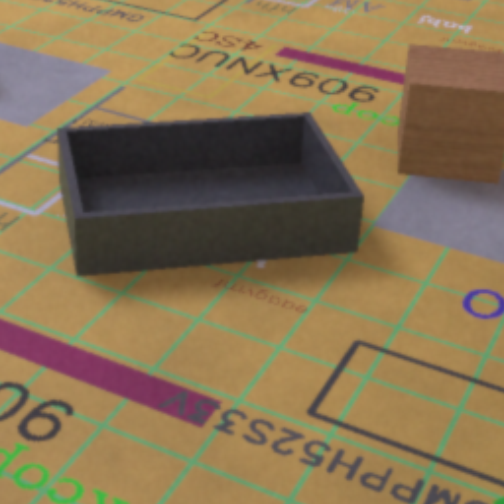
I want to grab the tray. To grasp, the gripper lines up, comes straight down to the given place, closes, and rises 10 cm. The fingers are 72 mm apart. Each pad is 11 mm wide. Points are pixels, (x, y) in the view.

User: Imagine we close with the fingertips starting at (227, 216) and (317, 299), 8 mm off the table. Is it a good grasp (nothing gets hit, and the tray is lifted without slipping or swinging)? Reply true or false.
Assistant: true
